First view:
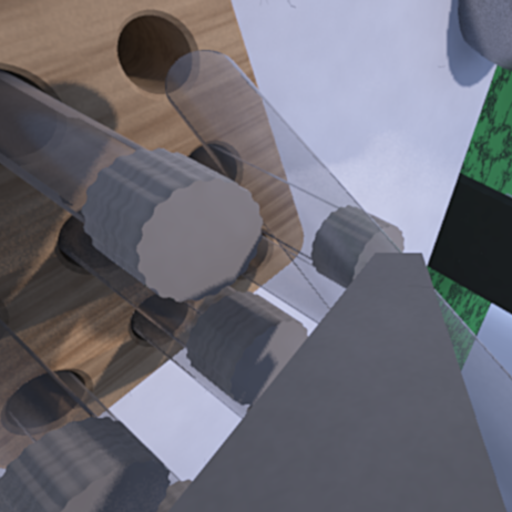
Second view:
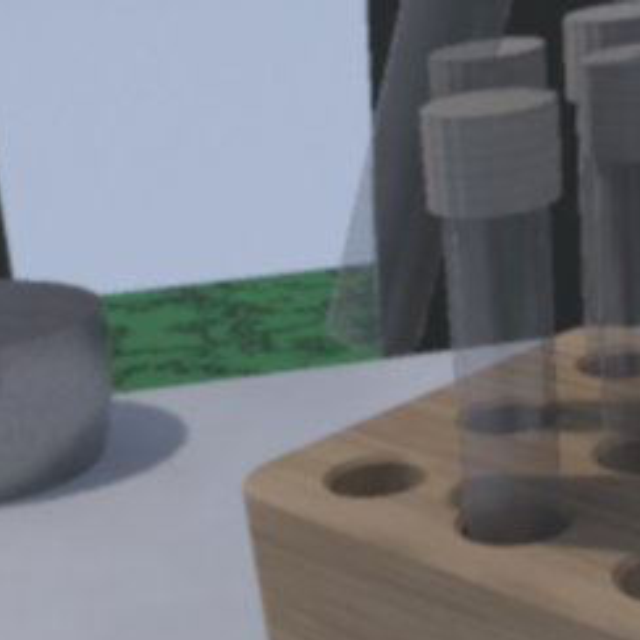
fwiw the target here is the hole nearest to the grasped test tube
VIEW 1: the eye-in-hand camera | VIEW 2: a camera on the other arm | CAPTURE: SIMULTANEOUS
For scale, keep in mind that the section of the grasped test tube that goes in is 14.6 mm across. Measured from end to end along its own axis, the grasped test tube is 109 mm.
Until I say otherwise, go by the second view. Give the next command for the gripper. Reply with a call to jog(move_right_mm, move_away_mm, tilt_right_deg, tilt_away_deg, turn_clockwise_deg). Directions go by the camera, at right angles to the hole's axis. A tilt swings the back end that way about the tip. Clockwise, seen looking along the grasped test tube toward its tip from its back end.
jog(-1.4, 5.9, -20, 1, 0)
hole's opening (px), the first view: [160, 57]
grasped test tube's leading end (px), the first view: [203, 83]
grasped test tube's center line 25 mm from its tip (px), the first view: [270, 164]
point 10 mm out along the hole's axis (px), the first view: [187, 68]
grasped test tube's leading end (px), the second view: [370, 340]
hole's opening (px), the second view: [377, 474]
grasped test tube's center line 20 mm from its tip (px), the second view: [403, 212]
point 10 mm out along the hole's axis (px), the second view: [370, 418]
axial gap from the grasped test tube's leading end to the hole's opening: 24.9 mm
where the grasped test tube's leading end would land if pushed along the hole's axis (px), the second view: [387, 487]
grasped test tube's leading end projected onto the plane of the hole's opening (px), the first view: [131, 53]

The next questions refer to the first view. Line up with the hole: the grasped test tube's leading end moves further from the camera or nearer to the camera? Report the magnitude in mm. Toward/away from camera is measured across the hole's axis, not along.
5.9 mm further

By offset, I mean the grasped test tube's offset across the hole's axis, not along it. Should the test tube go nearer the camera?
No
